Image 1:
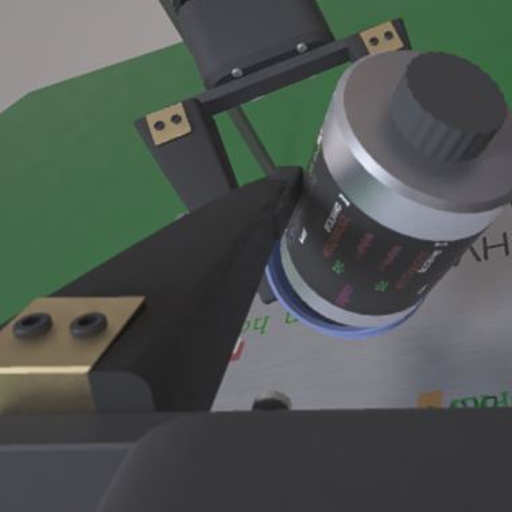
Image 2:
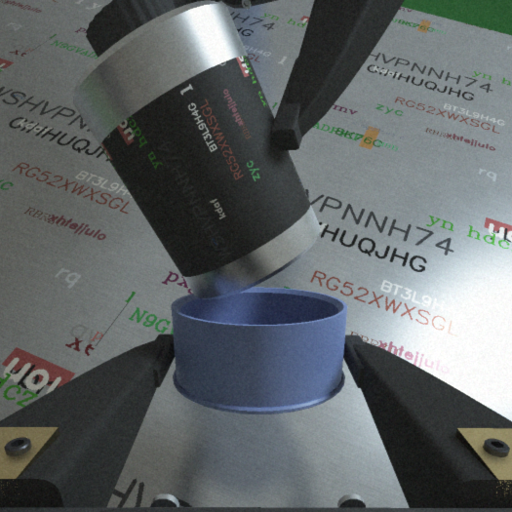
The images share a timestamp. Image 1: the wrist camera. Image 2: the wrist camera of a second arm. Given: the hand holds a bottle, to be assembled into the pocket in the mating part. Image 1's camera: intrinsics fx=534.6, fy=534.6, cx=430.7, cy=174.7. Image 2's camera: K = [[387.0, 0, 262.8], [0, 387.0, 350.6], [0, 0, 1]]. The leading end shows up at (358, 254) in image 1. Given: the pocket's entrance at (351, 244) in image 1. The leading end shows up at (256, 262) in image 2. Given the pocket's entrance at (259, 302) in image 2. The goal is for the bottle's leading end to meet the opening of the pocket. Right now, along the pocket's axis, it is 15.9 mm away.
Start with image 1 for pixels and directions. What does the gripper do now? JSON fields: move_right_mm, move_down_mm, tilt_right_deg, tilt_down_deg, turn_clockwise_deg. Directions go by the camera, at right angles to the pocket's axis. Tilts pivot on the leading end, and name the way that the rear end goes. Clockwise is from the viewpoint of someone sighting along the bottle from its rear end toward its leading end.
{"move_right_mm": -4.5, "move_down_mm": -6.6, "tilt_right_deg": -20, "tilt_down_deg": 20, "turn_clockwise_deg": 0}
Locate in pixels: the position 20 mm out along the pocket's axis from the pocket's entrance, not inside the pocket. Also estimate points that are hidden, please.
(346, 235)
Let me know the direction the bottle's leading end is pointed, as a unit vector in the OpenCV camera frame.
[-0.39, 0.58, 0.71]
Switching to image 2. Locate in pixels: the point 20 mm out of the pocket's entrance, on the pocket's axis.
(259, 254)
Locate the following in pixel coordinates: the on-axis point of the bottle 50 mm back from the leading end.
(195, 145)
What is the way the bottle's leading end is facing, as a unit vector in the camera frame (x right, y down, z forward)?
[0.45, 0.77, 0.44]
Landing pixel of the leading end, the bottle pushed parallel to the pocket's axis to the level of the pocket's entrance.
(256, 298)
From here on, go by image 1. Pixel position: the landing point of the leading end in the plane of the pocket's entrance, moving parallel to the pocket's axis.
(361, 260)
